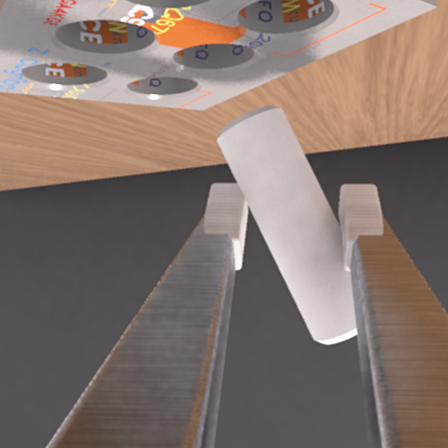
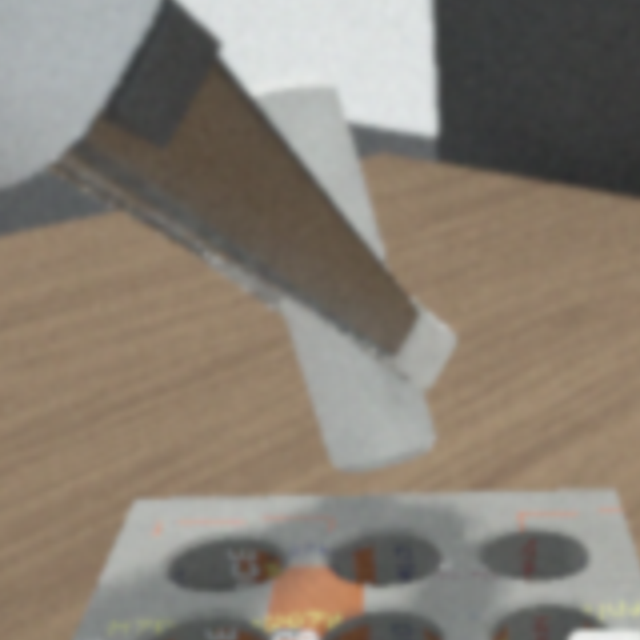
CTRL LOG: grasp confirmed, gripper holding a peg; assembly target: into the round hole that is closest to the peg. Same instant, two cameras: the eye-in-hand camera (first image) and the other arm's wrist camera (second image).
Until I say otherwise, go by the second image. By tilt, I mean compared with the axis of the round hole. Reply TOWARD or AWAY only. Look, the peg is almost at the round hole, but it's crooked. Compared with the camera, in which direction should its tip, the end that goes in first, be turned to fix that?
AWAY
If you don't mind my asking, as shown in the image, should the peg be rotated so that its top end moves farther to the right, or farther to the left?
Its top end should move 11.9° farther to the right.
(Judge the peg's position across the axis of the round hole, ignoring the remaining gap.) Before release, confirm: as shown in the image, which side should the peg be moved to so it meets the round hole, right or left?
Left
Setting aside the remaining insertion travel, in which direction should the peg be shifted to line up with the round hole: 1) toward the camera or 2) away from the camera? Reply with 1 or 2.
1
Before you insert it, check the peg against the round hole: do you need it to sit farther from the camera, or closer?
Closer
